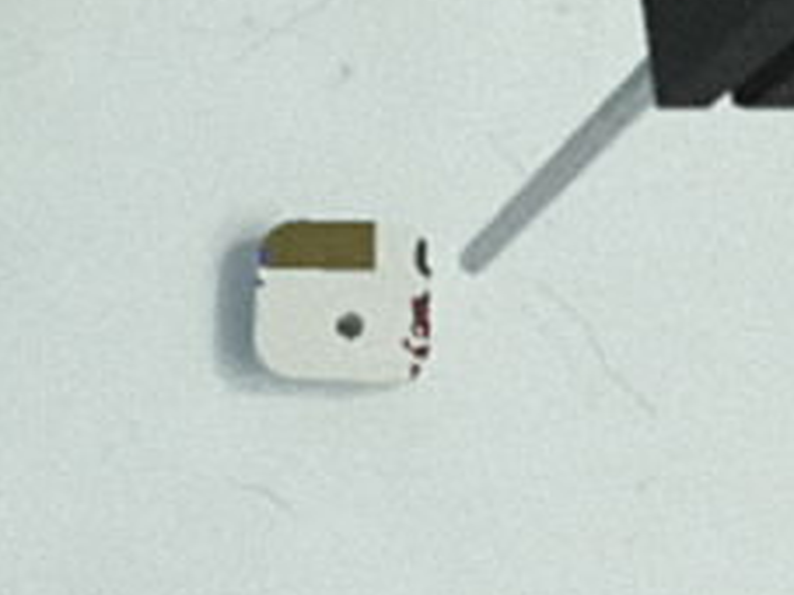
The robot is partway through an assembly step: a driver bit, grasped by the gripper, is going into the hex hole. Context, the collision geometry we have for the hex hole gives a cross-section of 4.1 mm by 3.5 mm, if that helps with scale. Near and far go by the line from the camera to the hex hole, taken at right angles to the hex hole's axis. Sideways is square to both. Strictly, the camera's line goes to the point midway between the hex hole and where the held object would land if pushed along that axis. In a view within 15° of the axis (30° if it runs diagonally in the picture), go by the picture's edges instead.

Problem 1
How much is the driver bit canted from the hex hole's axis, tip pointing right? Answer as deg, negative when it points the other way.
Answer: -6

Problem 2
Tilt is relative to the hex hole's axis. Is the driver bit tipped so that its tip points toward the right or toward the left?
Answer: Its tip points toward the left.

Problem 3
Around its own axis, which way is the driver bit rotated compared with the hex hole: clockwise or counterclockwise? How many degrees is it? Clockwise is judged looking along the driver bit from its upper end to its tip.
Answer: Can't tell exactly from this view: probably between 10° clockwise and 26° counterclockwise. A closer look or another angle would help.

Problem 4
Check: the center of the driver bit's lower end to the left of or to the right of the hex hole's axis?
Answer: right

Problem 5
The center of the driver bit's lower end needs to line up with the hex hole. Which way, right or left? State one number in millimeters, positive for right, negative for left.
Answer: -8.4

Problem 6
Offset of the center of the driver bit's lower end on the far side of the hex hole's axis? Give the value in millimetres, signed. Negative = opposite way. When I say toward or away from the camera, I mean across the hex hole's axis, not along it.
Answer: -7.0

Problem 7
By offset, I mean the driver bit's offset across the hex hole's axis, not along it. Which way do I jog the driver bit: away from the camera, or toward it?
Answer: away

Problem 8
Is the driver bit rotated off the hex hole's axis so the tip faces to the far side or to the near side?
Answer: near side

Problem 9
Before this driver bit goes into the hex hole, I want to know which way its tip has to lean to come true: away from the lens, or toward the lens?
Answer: Away from the lens
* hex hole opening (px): (349, 325)
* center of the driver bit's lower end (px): (472, 262)
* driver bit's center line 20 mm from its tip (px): (558, 175)
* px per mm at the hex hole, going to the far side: 7.2
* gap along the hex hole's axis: 52.9 mm
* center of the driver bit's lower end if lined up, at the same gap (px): (425, 166)
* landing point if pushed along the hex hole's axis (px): (383, 398)
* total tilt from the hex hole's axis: 8°
